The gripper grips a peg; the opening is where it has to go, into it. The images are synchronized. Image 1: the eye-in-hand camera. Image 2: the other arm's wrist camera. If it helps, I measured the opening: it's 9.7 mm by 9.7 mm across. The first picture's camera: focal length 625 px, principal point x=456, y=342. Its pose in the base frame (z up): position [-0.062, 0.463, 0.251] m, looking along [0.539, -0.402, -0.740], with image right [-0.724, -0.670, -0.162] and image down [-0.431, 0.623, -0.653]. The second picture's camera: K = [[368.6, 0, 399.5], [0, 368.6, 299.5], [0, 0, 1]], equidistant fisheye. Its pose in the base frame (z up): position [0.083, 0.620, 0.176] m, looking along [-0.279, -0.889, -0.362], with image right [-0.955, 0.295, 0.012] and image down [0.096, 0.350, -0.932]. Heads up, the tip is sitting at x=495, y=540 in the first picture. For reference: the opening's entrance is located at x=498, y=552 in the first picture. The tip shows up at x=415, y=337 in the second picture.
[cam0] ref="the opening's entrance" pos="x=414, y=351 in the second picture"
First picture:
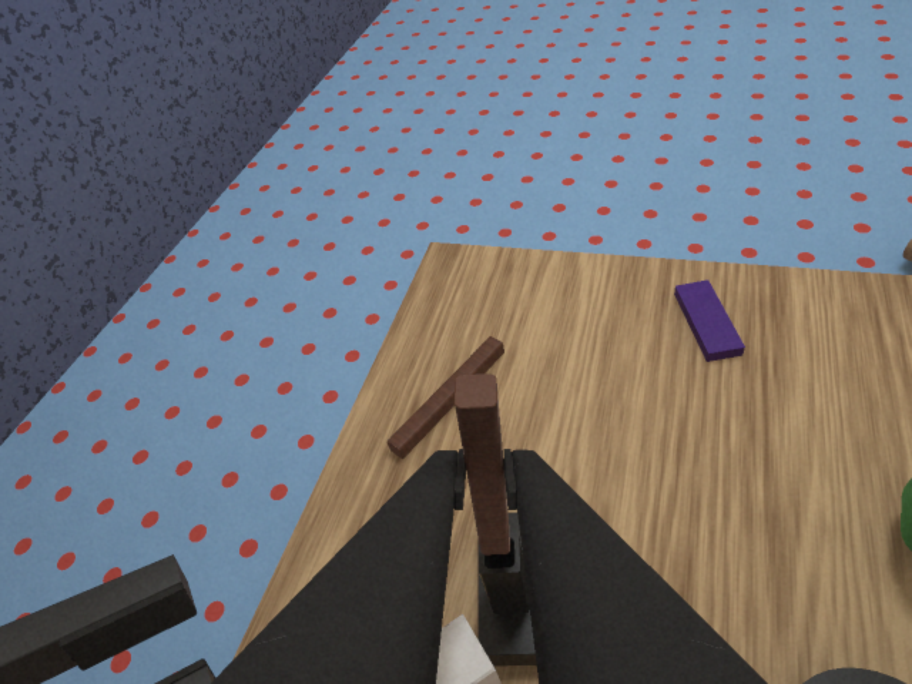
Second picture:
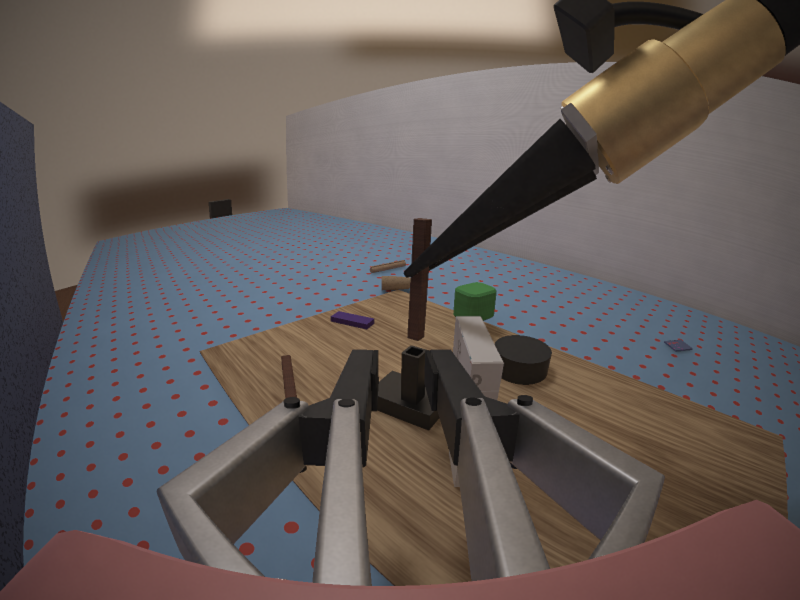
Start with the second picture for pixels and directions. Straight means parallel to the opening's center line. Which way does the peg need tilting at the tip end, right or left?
Right

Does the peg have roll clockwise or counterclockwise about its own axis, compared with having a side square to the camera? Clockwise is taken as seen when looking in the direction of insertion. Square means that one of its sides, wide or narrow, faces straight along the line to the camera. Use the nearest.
clockwise

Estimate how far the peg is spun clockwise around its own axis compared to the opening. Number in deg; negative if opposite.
0

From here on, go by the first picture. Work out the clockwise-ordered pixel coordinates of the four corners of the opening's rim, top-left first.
x=484, y=538, x=513, y=537, x=514, y=566, x=484, y=567

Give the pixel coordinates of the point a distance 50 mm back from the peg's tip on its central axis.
x=484, y=456

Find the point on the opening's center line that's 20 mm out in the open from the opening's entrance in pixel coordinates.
x=491, y=525

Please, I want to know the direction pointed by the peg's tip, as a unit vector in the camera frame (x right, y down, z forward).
[0.10, 0.66, 0.75]

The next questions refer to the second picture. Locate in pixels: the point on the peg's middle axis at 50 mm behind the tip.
x=420, y=263

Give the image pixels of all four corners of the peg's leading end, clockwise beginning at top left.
x=406, y=338, x=413, y=333, x=425, y=336, x=418, y=341

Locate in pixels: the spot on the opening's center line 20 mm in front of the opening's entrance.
x=415, y=324

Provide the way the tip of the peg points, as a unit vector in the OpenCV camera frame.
[-0.04, 0.95, 0.31]

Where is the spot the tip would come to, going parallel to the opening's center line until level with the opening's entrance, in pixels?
x=415, y=351

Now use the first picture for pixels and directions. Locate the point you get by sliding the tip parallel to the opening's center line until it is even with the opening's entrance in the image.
x=498, y=554
